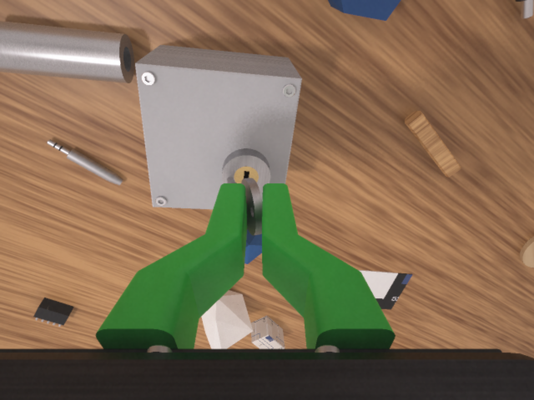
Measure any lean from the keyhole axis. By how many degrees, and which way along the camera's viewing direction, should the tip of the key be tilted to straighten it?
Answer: 18° toward the camera
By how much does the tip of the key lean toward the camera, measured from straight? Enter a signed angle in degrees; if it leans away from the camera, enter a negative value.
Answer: -18°
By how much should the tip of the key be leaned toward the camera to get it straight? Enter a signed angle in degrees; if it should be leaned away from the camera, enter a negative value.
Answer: 18°
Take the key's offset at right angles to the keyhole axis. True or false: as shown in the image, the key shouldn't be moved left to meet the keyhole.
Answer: True
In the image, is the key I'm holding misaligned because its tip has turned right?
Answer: No
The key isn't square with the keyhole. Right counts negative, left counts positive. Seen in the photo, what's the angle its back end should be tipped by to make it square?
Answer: 13°
